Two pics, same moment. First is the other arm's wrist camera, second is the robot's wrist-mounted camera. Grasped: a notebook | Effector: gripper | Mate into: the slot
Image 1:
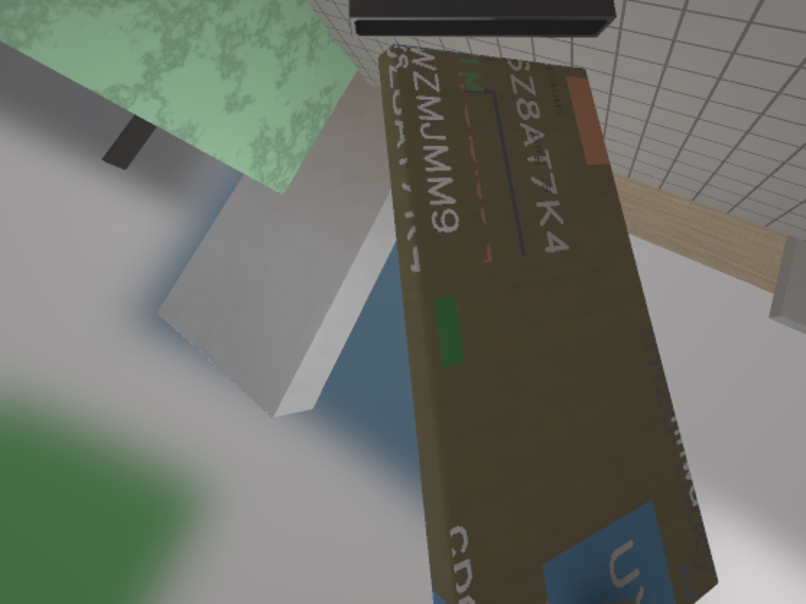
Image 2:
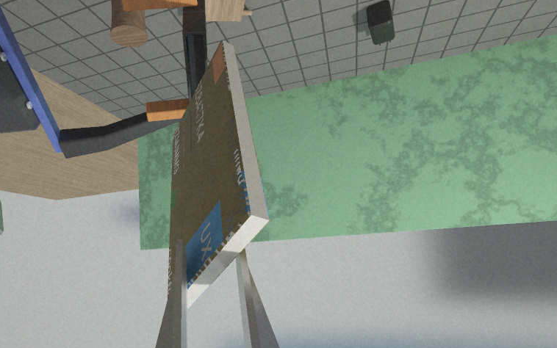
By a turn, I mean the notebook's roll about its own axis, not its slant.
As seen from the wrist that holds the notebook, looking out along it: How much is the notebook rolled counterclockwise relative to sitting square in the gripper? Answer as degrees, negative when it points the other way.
-28

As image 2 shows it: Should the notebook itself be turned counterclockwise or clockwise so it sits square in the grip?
Counterclockwise
